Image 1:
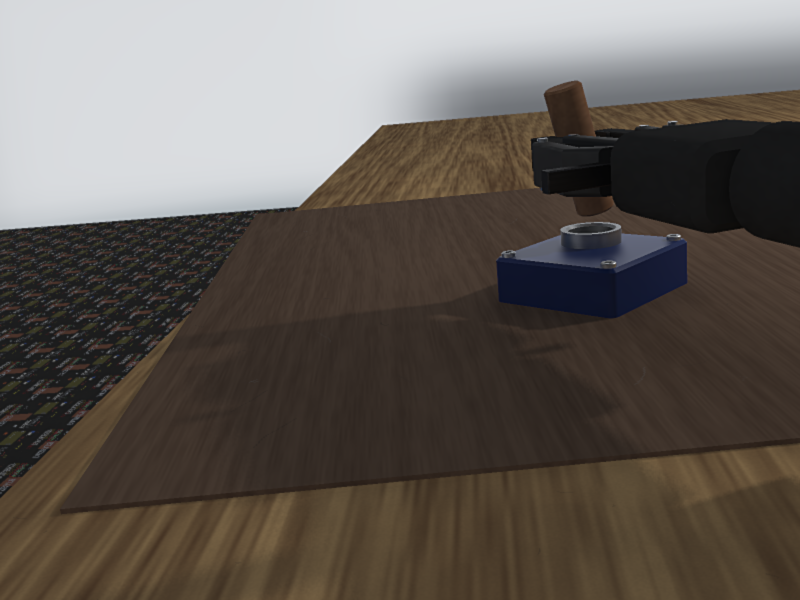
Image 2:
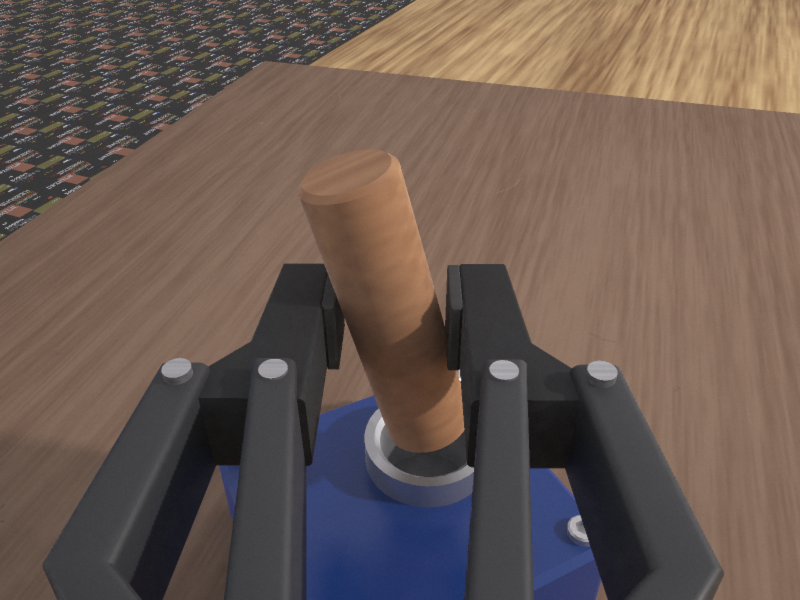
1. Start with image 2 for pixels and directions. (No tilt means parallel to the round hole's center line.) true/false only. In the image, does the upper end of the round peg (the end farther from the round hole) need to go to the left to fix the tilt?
false

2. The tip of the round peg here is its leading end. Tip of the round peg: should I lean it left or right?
Left.

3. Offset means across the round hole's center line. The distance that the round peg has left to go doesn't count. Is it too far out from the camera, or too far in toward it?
Too far in toward the camera, 5.6 mm.
